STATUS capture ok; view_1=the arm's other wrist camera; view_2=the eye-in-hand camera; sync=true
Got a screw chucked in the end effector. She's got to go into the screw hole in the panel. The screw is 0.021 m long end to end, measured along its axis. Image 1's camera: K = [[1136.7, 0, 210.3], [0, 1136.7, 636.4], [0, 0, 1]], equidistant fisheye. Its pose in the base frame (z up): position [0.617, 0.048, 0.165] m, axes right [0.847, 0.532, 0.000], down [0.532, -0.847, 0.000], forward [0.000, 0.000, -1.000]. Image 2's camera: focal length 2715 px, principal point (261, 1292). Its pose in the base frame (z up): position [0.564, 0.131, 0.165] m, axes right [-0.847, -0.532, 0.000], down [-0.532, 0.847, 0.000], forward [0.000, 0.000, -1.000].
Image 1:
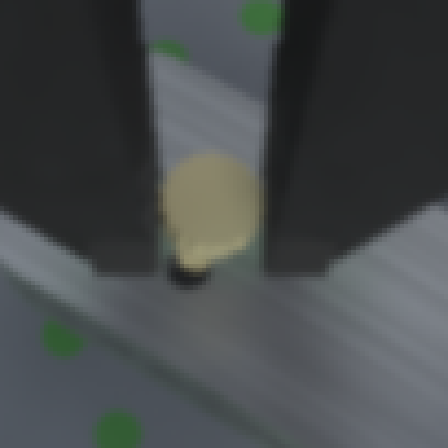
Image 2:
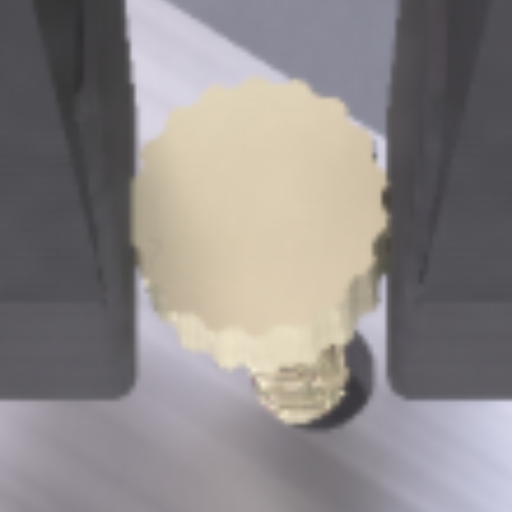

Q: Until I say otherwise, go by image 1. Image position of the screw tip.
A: (195, 252)
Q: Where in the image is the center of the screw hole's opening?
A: (188, 267)
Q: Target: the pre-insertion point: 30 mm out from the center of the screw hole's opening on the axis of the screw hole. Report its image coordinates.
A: (182, 181)
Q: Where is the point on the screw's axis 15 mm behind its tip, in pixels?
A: (207, 216)
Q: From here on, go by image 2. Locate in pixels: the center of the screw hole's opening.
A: (317, 372)
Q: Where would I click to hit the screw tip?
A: (300, 377)
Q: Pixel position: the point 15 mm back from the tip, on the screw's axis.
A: (270, 260)
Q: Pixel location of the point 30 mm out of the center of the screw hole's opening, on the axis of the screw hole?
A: (332, 135)
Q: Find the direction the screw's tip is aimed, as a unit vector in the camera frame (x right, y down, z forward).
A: [0.11, 0.04, 0.99]
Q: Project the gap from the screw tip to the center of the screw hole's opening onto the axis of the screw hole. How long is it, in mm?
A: 2.7 mm
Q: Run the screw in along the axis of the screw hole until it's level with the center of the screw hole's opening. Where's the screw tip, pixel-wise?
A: (299, 394)
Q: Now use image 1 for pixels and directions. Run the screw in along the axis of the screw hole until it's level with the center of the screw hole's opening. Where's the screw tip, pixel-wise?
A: (195, 259)
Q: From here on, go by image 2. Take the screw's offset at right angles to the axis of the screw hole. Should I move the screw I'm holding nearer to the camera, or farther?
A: I should move it farther.
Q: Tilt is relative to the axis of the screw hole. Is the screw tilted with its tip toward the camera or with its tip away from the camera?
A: It's tilted 2° with its tip toward the camera.
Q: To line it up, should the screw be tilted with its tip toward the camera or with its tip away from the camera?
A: Tilt it 2° with its tip away from the camera.
